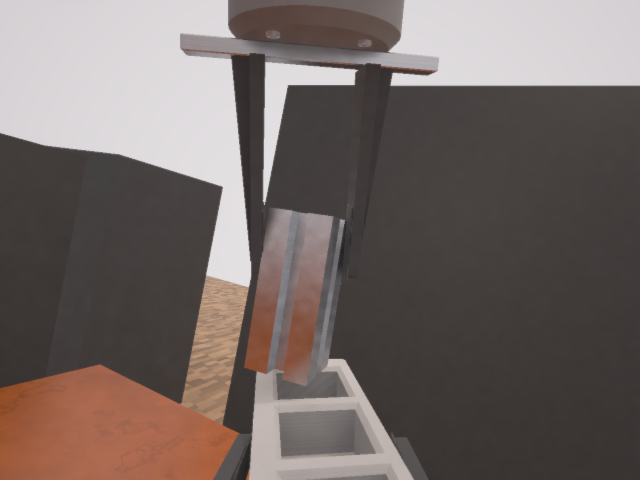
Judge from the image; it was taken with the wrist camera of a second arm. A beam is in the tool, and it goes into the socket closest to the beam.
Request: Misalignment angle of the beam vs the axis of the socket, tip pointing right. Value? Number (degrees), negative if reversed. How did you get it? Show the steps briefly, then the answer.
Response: Tip at (288,366)
50 mm back along its center line: (304,262)
If it were straight, that would be at (290,261)
The difference has a component of 14.4 px right
At about 2.14 px/mm, that's 14.4 / 2.14 = 6.7 mm
Its rear end leans asin(6.7 / 50) = 8° that way, so its tip points left
Answer: -8

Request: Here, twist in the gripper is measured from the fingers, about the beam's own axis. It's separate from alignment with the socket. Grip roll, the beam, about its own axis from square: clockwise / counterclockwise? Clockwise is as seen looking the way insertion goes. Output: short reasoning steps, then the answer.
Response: Across its tip, its midline runs from (259,358) to (317,375)
Square in the fingers, that would run from (256,363) to (319,369)
So it's rolled about 27° clockwise
Answer: Clockwise

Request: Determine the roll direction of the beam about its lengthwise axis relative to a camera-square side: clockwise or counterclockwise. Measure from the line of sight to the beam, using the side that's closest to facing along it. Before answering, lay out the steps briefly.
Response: Across its tip, its midline runs from (259,358) to (317,375)
Square to the camera, that would run from (256,362) to (319,371)
So it's rolled about 20° clockwise
Answer: Clockwise

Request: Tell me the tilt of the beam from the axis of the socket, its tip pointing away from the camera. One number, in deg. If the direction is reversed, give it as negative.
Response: 0

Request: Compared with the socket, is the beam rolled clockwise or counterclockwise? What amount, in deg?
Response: Clockwise, 27°

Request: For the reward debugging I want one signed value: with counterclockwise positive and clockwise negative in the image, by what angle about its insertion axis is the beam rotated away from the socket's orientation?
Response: -27°

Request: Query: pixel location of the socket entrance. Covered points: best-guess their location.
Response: (310,381)

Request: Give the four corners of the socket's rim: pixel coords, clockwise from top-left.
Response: (276,369), (337,367), (350,394), (278,397)

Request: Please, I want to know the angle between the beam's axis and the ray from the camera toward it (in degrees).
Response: 70°

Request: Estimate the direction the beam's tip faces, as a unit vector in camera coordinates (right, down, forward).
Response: [-0.16, 0.99, 0.02]

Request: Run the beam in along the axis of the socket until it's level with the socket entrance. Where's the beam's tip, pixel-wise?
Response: (287,380)
